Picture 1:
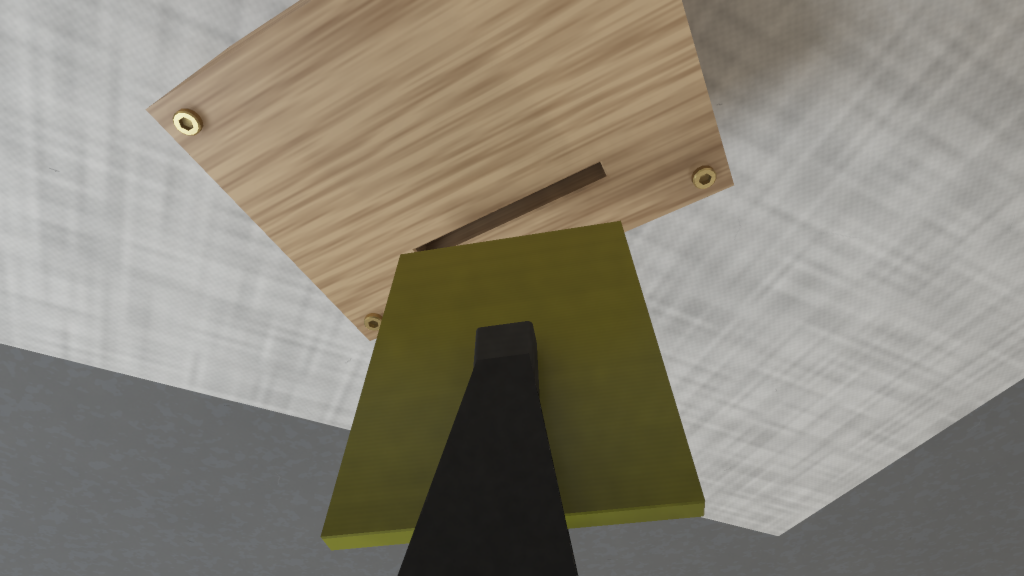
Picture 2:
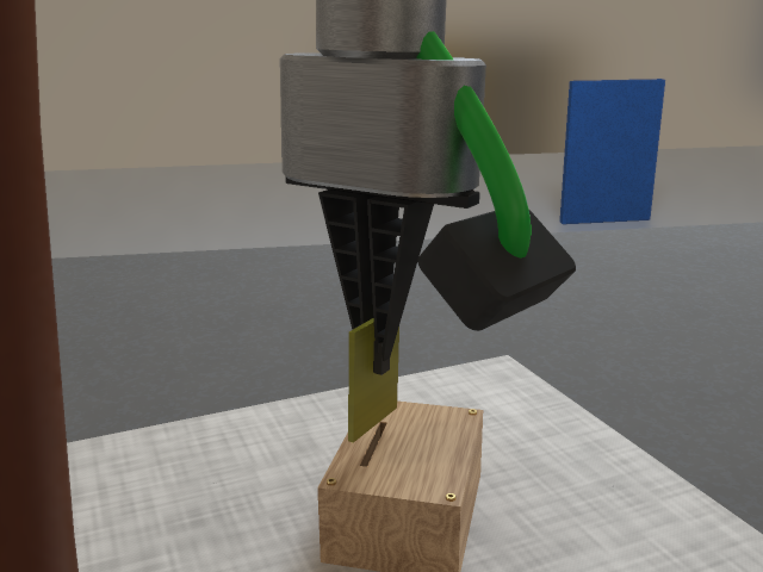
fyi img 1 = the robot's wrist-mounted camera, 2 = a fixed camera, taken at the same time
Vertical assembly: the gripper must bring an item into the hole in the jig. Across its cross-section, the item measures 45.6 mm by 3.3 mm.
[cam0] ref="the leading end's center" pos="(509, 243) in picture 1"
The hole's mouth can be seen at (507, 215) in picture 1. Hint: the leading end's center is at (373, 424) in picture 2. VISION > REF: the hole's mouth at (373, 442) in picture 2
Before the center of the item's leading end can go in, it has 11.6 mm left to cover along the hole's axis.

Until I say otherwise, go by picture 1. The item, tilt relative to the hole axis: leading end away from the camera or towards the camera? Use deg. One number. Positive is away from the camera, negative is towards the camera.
0.5
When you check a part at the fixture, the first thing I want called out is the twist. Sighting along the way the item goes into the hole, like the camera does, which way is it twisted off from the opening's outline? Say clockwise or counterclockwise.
clockwise
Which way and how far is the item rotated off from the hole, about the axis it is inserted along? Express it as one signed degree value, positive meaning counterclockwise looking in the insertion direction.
-17.0°
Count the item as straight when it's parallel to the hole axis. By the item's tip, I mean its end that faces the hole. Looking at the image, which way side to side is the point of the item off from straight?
Right
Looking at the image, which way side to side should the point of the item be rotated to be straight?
Left
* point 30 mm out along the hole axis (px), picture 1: (511, 302)
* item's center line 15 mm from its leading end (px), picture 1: (509, 289)
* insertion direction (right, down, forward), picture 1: [-0.03, -0.63, 0.78]
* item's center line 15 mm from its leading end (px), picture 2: (374, 398)
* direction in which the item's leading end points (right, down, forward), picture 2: [-0.02, 0.95, 0.31]
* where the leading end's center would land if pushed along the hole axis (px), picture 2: (373, 443)
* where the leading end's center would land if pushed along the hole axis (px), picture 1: (507, 214)
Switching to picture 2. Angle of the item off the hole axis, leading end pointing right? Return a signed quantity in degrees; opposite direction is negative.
-1.6
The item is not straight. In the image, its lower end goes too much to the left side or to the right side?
left
